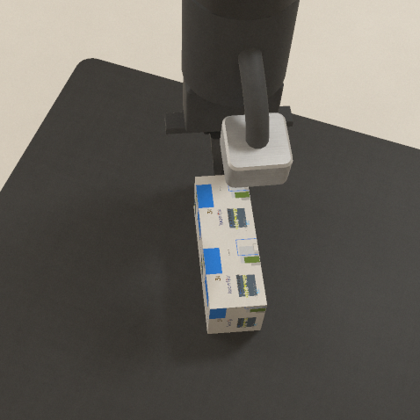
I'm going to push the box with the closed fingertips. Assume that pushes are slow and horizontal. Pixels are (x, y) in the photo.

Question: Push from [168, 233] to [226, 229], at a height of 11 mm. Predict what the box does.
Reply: It slides, and turns clockwise by about 30° (seen from above).

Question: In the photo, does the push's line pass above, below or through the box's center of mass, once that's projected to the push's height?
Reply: Above it

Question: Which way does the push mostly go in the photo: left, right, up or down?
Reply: right
